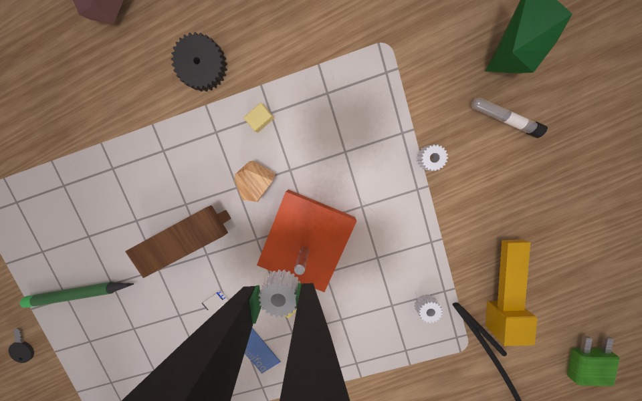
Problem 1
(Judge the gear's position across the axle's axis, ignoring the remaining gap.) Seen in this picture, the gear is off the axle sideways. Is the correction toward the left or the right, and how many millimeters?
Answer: Toward the right, 8 mm

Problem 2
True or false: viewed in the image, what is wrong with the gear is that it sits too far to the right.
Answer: False

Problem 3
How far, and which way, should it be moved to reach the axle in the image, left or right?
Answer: 8 mm right

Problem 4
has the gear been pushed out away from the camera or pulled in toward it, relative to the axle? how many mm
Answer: pulled in toward the camera, 6 mm

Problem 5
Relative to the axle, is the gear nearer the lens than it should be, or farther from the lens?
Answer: Nearer

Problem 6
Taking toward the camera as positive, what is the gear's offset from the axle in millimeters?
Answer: 6 mm
